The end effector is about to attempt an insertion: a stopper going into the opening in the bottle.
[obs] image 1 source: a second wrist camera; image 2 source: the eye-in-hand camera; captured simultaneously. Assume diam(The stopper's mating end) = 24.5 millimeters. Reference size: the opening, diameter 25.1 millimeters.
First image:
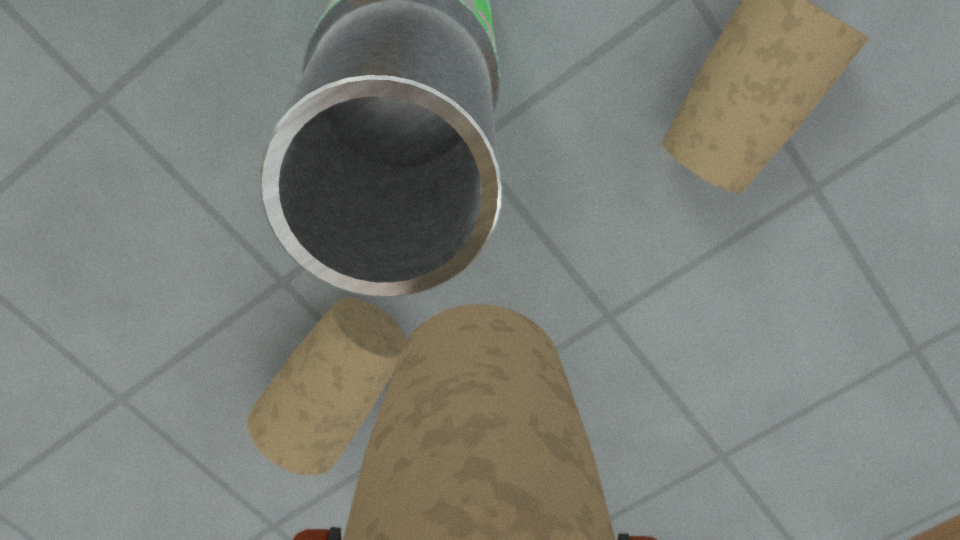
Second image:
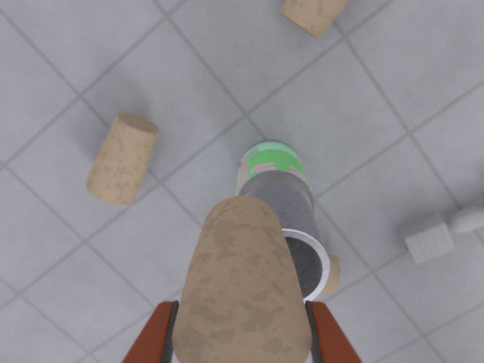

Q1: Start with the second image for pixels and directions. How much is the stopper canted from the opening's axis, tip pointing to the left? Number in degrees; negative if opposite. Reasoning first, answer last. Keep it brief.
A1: Tip at (242, 229)
30 mm back along its center line: (242, 306)
If it were straight, that would be at (238, 298)
The difference has a component of 2.7 px to the right
At about 4.85 px/mm, that's 2.7 / 4.85 = 0.6 mm
Its rear end leans asin(0.6 / 30) = 1° that way, so its tip points to the left
Answer: +1
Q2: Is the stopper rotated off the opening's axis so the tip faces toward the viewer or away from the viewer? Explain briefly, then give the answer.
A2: If it were straight, the stopper would be seen about 28° from end-on
It's seen about 32° from end-on
Its rear end leans 32 - 28 = 4° away from the viewer, so its tip points toward the viewer
Answer: Toward
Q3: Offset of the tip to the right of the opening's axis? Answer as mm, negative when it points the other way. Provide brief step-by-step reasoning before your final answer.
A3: Tip at (242, 229), opening at (282, 271)
Gap along the axis ≈ 10.2 mm
Pushed straight in, it lands at (242, 213)
Its miss has a component of 36.7 px to the left
Scale that way ≈ 3.28 px/mm
Offset = 36.7 / 3.28 = 11.2 mm
Answer: -11.2
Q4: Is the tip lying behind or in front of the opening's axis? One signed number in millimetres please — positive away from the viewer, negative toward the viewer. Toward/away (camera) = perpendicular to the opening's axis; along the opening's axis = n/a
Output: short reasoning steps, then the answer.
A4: The second image: tip at (242, 229), opening at (282, 271)
The first image: tip at (479, 377), opening at (380, 194)
Let g be the gap along the axis, d the offset away from the second image's camera, and s the offset to the right in the second image
s ≈ -11.2 mm
In the second image it looks -12.3 mm out along the axis: 0.56 g + 0.83 d + 0.06 s = -12.3
In the first image it looks 20.0 mm out along the axis: 0.41 g - 0.88 d + 0.23 s = 20.0
Solving: g = 10.2 mm, d = -20.9 mm
Answer: -20.9
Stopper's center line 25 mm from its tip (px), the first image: (479, 511)
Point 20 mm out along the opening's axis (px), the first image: (366, 272)
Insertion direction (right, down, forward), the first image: [-0.02, -0.48, 0.88]
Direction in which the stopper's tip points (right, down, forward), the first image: [0.00, -0.42, 0.91]
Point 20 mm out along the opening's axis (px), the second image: (287, 313)
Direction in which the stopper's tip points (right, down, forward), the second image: [0.00, -0.42, 0.91]
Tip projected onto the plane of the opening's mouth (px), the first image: (477, 333)
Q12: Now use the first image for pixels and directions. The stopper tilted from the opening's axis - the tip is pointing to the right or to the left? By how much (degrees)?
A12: Right, 1°
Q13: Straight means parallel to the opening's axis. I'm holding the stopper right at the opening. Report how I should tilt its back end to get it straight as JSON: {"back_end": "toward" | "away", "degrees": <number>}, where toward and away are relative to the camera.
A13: {"back_end": "away", "degrees": 4}
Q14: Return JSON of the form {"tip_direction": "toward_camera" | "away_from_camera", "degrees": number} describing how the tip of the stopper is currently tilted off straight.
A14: {"tip_direction": "away_from_camera", "degrees": 4}
